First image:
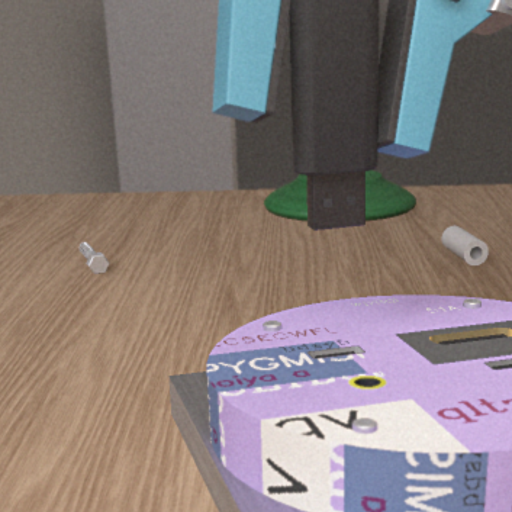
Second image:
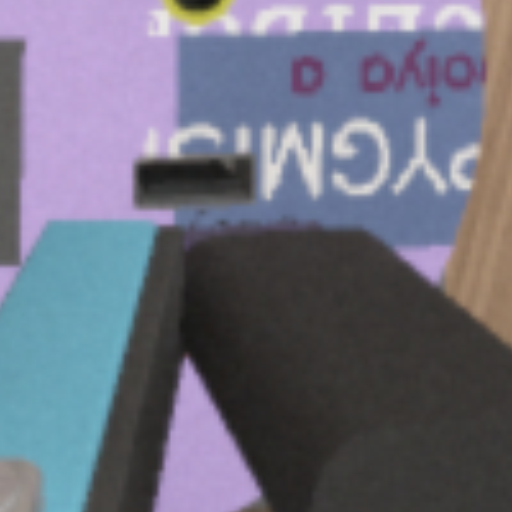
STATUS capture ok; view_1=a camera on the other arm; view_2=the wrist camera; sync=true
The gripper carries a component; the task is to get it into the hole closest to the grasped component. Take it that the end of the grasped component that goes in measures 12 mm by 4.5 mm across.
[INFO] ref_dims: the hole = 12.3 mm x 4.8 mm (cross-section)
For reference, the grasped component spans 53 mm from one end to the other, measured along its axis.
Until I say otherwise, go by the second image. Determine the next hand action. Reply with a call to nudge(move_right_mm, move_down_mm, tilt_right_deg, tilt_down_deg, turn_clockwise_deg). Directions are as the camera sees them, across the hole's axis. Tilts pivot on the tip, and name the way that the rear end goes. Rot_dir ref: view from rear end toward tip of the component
nudge(0.0, -0.1, -1, 0, 0)
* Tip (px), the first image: (336, 226)
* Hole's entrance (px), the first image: (336, 352)
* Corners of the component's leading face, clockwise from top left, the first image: (307, 226), (358, 221), (365, 225), (313, 230)
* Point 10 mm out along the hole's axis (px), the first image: (336, 310)
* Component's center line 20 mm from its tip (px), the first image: (335, 131)
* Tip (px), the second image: (250, 250)
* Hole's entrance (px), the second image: (195, 180)
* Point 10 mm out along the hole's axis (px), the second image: (211, 201)
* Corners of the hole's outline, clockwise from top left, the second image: (136, 160), (253, 155), (253, 201), (135, 207)
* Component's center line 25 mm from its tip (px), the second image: (323, 337)
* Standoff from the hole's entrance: 0.0293 m
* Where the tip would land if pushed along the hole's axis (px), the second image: (195, 182)
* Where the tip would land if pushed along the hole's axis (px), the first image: (336, 352)
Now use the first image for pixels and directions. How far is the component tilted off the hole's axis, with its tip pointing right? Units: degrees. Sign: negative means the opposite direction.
0.6
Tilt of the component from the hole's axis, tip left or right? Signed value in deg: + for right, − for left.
0.6
